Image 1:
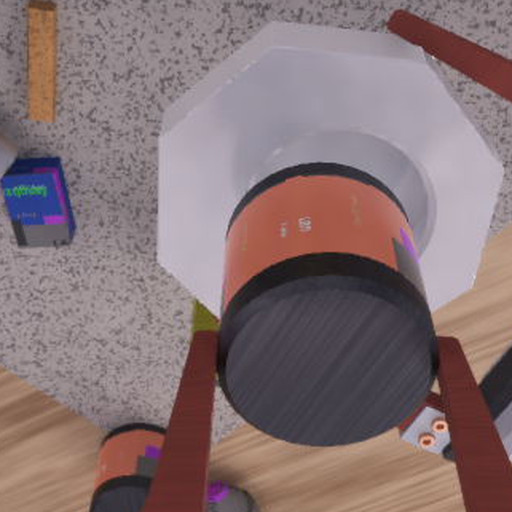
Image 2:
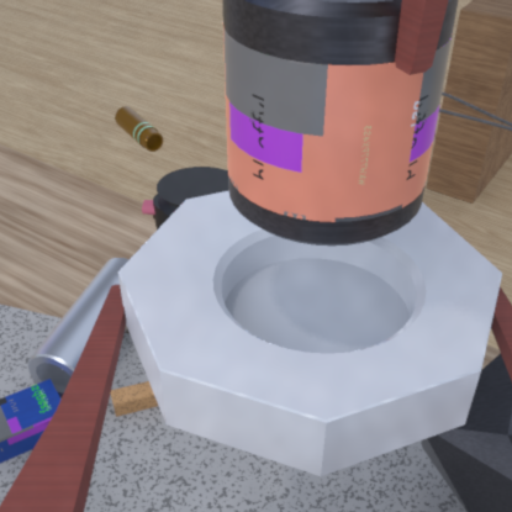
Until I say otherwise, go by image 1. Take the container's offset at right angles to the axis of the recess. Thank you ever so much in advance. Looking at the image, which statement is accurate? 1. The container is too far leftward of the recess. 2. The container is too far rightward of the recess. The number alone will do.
1
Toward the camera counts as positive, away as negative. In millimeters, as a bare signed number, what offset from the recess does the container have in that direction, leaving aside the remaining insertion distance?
5.2
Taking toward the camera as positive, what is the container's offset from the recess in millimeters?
5.2 mm
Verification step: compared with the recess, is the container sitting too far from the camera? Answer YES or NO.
NO
